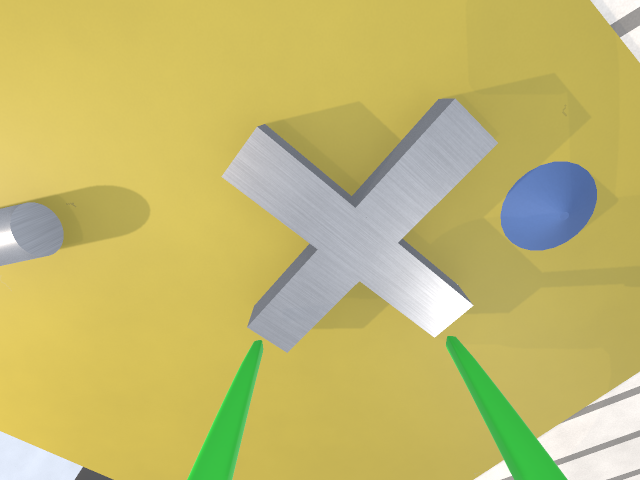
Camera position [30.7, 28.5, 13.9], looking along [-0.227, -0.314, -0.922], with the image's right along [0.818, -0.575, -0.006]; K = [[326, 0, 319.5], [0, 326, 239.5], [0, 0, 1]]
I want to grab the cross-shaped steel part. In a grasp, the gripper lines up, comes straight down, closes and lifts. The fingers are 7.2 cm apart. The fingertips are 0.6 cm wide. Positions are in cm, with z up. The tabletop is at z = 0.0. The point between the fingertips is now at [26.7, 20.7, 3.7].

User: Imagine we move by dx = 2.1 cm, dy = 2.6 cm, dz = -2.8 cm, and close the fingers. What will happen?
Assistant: It's held firmly, and lifts cleanly.
